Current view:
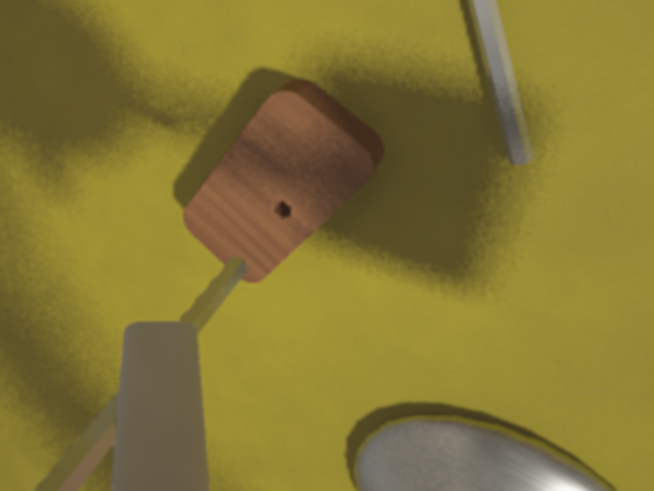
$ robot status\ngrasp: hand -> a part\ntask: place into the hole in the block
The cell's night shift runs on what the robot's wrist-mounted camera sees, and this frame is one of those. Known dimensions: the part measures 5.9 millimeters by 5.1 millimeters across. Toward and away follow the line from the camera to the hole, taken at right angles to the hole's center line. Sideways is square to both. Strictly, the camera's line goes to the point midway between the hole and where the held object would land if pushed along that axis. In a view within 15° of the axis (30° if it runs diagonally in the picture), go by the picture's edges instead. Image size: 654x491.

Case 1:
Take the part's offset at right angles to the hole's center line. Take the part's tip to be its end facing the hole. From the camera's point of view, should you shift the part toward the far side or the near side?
The far side
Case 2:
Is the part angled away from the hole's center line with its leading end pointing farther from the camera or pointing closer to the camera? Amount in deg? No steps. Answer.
3.7° farther
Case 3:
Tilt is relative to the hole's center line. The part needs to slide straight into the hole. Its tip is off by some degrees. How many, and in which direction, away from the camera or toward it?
3.7 degrees, away from the camera.
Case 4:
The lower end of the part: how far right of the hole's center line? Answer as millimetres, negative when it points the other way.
0.8
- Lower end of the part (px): (239, 264)
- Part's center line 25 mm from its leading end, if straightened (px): (191, 320)
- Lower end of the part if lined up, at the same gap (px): (221, 280)
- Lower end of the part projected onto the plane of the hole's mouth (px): (297, 194)
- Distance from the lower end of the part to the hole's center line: 9.1 mm
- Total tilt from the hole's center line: 3.8°
